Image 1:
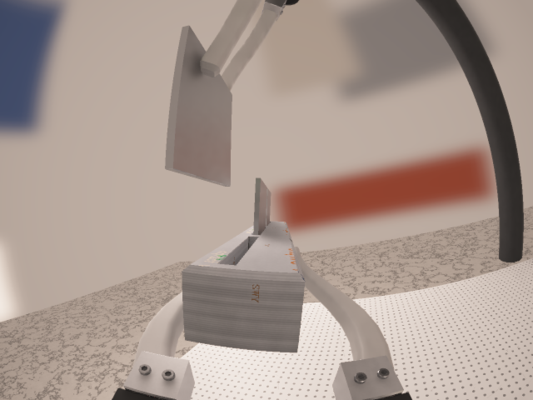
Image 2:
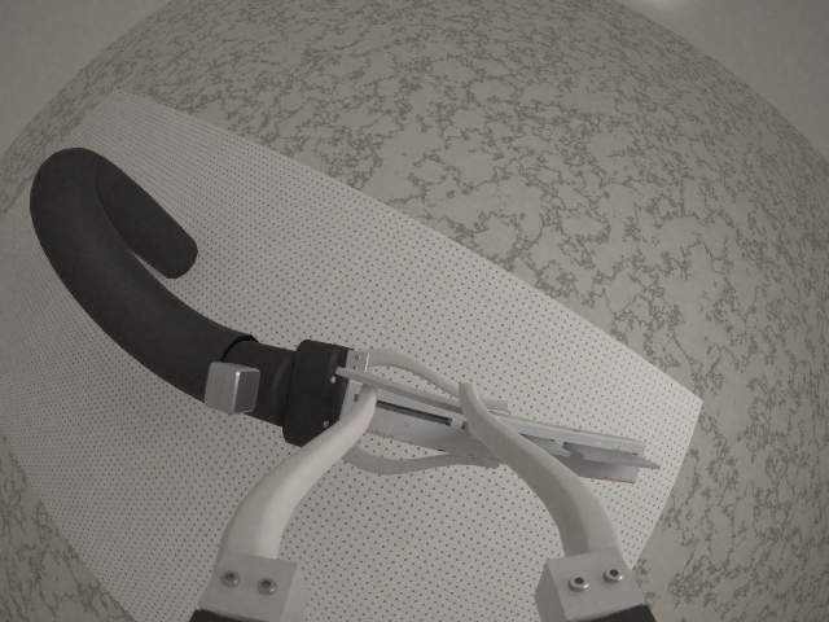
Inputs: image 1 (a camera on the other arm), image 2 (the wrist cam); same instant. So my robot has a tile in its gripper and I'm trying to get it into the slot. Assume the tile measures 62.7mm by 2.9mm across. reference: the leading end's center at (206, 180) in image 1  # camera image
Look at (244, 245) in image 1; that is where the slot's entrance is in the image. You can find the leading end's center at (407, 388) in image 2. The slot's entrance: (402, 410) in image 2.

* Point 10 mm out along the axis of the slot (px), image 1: (245, 221)
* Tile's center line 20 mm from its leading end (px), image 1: (208, 134)
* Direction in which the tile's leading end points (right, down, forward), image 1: [0.00, 1.00, -0.02]
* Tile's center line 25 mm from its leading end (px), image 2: (406, 390)
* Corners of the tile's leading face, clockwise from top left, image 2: (356, 368), (460, 402), (459, 407), (354, 373)
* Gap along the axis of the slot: 26 mm
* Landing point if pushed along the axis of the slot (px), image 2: (408, 384)
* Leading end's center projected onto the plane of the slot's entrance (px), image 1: (204, 242)
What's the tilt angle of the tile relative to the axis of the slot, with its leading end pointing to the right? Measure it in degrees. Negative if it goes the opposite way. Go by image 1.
3
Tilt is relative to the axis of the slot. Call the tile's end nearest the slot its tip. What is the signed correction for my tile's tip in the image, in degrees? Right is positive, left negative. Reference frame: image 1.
-3°
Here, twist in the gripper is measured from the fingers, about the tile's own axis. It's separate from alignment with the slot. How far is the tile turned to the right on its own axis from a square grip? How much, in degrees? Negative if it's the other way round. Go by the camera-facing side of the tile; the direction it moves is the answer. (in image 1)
-18
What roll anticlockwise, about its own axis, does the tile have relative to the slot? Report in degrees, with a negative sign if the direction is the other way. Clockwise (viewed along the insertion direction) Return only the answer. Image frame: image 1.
-3
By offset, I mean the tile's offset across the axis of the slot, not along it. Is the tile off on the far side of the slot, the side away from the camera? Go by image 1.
Yes
